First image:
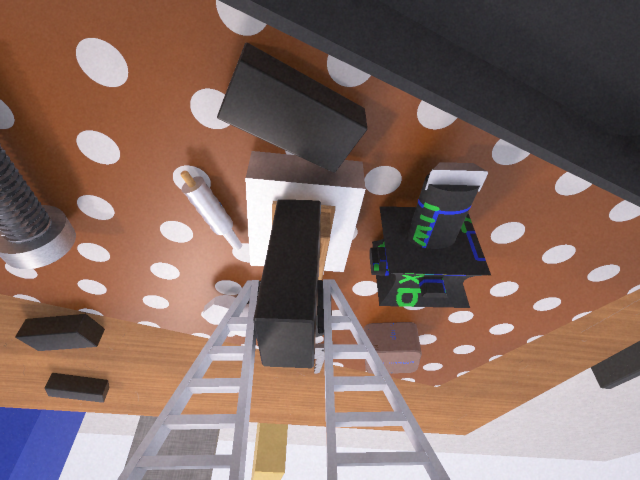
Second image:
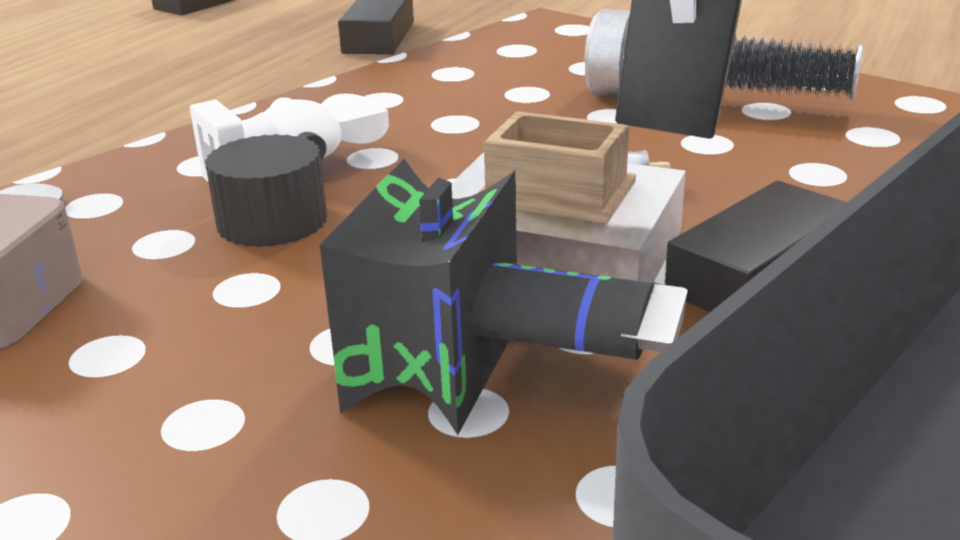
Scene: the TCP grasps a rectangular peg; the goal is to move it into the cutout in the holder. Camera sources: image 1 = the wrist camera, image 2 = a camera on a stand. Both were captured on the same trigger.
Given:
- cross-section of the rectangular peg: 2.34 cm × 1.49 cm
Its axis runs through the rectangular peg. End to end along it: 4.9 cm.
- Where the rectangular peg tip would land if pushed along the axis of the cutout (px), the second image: [665, 143]
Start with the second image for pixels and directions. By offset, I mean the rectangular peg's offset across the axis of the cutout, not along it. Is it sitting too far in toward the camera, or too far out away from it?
Too far in toward the camera
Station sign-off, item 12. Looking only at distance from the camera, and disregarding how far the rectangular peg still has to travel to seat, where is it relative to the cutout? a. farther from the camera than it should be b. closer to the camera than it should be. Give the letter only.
b
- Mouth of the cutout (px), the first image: [299, 260]
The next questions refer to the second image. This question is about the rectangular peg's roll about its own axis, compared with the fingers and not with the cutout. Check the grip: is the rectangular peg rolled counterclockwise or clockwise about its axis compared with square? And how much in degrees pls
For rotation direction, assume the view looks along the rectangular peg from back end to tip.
0°
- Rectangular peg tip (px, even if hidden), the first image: [299, 225]
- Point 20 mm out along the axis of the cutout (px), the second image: [558, 54]
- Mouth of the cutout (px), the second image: [557, 132]
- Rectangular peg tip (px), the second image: [667, 121]
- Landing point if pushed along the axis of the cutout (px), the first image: [300, 214]
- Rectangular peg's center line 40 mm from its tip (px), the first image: [288, 319]
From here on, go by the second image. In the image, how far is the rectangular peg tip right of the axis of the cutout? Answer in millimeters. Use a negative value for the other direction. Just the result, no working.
27
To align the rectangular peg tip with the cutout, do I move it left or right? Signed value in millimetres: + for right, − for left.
-27
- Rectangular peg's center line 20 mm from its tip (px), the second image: [680, 39]
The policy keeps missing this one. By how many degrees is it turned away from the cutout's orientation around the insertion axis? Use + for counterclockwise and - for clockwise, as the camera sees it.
6°
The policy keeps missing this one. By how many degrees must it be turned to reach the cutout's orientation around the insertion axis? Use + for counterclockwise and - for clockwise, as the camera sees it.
-6°
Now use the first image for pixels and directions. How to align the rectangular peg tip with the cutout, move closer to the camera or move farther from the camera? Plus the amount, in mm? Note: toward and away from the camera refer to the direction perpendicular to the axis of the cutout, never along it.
Farther, 27 mm
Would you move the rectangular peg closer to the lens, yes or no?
No
